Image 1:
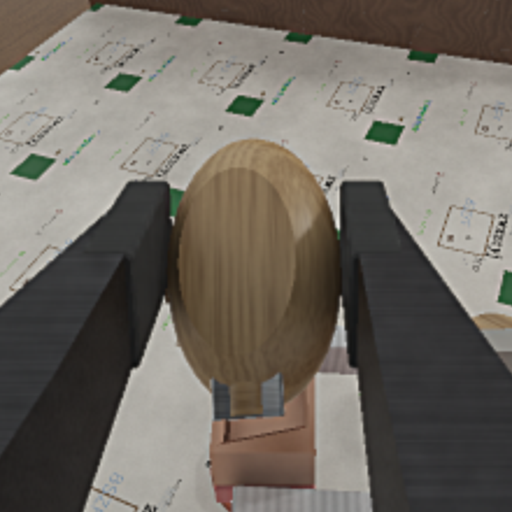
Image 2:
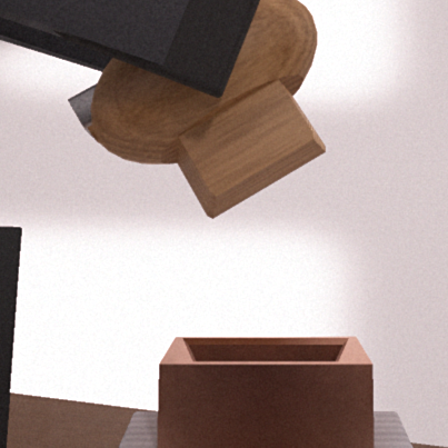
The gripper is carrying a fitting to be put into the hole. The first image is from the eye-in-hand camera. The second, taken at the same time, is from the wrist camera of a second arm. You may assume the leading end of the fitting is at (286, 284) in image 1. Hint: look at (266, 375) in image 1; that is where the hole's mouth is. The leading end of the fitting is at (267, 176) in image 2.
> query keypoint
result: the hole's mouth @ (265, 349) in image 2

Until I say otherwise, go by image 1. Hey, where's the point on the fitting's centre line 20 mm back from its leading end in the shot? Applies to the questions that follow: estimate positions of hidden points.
(259, 269)
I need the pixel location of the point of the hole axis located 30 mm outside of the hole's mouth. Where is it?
(261, 291)
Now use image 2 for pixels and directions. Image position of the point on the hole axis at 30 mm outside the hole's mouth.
(265, 184)
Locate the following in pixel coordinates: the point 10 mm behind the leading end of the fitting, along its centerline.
(240, 131)
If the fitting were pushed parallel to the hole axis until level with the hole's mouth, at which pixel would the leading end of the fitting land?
(267, 355)
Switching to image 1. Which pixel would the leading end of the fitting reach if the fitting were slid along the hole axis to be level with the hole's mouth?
(288, 374)
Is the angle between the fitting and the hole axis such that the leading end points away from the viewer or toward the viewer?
Away
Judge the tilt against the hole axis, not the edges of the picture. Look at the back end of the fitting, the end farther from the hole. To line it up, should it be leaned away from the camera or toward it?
Away
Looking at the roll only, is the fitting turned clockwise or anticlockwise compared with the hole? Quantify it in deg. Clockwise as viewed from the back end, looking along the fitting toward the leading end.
0.0 degrees
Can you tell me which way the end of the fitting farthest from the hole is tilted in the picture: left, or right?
Left
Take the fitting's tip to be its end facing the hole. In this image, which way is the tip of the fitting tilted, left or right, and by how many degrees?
Right, 15.0 degrees
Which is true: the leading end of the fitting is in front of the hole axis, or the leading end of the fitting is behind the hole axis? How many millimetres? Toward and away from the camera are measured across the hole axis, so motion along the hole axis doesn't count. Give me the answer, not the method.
0.1 mm behind
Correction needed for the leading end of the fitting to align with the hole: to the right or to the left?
Left
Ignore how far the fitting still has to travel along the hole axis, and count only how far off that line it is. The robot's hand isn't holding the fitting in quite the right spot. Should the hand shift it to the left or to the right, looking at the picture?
It should shift it to the left.
